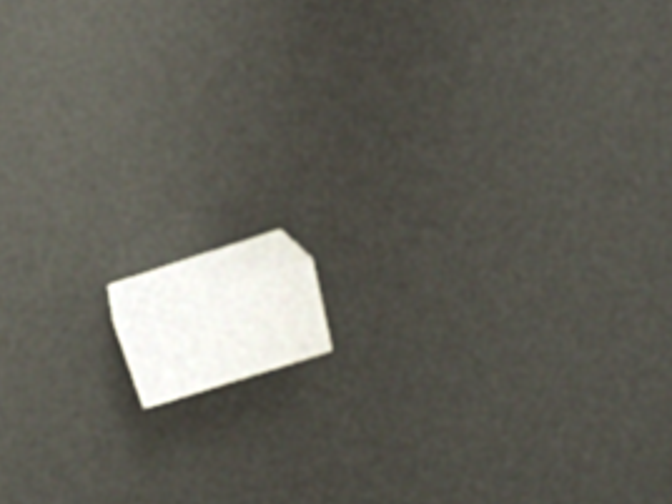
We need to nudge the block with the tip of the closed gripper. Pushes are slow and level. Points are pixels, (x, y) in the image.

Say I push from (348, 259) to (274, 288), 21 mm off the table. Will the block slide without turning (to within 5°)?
Yes.
